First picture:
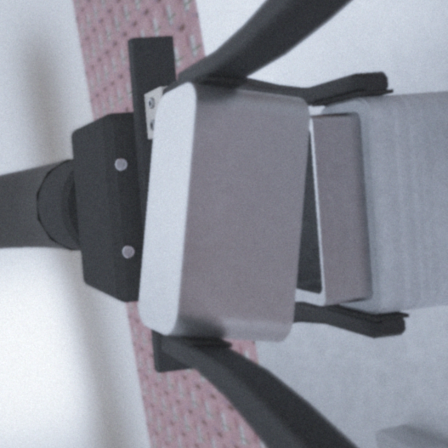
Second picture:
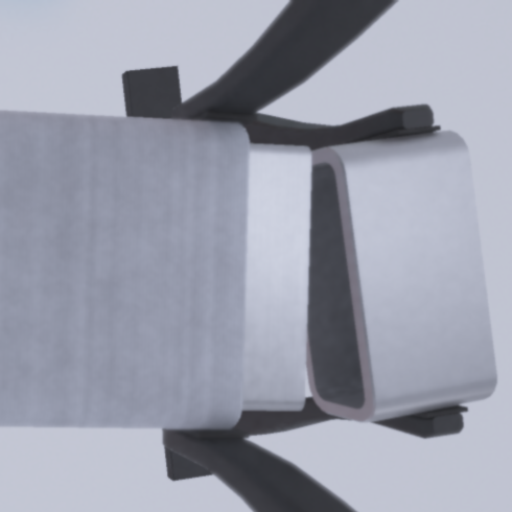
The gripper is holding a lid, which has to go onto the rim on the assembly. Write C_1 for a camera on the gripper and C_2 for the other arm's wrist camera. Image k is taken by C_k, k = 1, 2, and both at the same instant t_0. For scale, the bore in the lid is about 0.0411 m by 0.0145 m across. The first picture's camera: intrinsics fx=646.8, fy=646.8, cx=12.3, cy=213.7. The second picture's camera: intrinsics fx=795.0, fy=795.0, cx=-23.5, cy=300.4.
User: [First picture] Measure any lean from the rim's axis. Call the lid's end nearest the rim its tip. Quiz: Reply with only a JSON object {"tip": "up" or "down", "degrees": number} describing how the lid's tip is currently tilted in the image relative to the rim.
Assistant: {"tip": "down", "degrees": 10.5}
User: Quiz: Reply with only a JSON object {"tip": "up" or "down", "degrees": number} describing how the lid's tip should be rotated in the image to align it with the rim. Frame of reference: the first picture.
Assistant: {"tip": "up", "degrees": 10.5}
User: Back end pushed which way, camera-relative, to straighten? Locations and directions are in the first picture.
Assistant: Away from the camera.
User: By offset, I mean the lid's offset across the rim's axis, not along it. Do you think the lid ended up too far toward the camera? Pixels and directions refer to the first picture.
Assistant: Yes
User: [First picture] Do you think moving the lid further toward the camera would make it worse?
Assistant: Yes
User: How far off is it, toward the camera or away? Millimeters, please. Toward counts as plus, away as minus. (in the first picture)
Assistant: +11 mm
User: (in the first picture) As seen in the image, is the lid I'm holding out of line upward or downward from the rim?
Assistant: downward
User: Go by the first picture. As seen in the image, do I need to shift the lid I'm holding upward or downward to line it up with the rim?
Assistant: upward
